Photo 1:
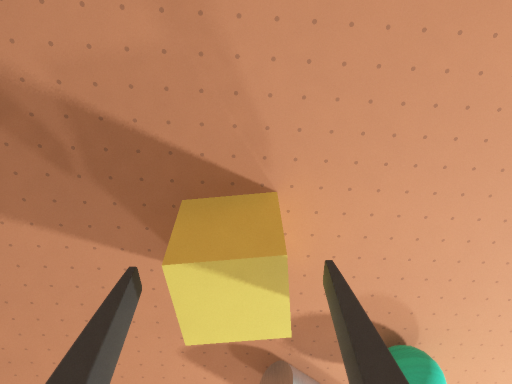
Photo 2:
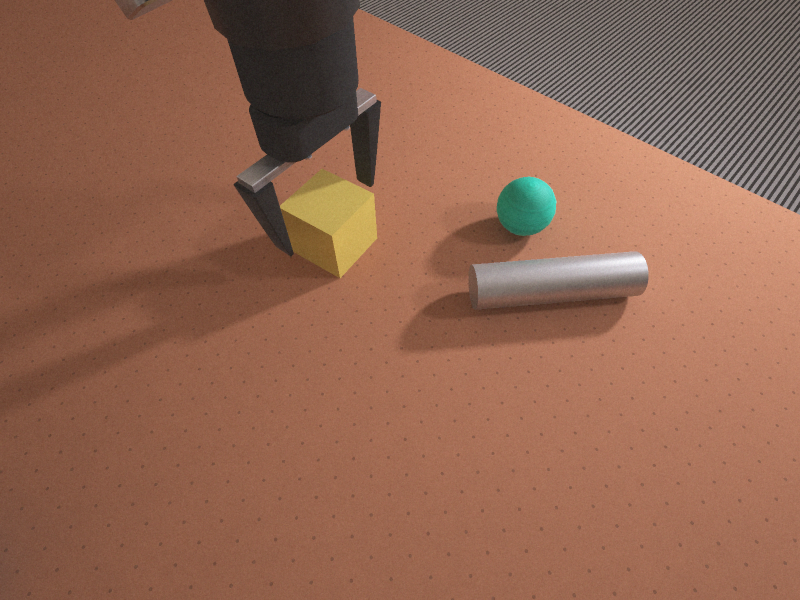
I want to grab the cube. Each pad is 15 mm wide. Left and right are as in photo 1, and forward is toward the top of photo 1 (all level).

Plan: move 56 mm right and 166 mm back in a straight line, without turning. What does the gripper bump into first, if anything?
Nothing
